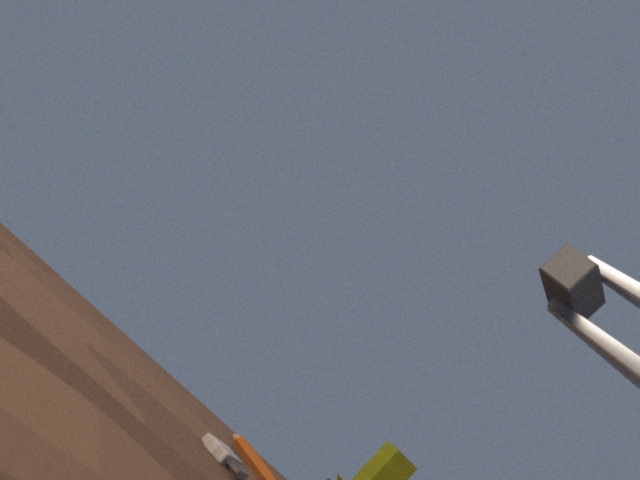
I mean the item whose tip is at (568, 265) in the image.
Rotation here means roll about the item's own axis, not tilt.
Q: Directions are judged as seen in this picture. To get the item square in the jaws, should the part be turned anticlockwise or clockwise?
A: Anticlockwise

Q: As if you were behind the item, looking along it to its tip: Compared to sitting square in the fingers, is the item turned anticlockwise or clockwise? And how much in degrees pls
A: Anticlockwise, 7°

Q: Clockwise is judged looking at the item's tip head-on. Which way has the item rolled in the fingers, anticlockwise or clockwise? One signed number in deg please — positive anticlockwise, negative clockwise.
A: -7

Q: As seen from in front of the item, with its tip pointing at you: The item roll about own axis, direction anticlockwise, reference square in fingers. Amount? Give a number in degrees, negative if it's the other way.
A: -7
